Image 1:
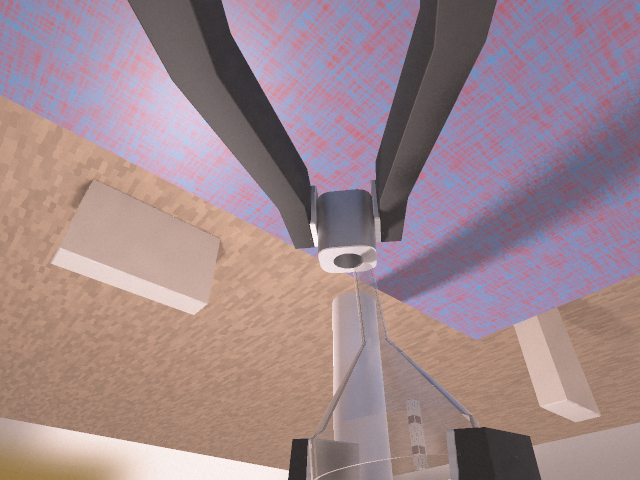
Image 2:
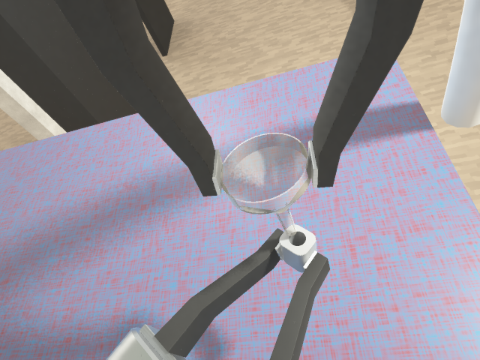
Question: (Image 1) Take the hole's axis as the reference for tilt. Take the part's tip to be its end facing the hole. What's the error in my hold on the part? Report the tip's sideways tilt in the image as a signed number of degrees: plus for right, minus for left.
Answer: -5°

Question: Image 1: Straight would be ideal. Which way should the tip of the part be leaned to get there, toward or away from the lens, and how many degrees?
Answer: Toward the lens, 5°

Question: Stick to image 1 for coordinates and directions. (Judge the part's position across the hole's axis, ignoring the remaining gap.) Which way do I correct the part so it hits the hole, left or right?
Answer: left

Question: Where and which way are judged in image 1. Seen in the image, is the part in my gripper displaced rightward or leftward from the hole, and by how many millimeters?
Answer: Rightward, 5.2 mm

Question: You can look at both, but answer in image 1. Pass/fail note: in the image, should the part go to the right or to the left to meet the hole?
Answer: To the left
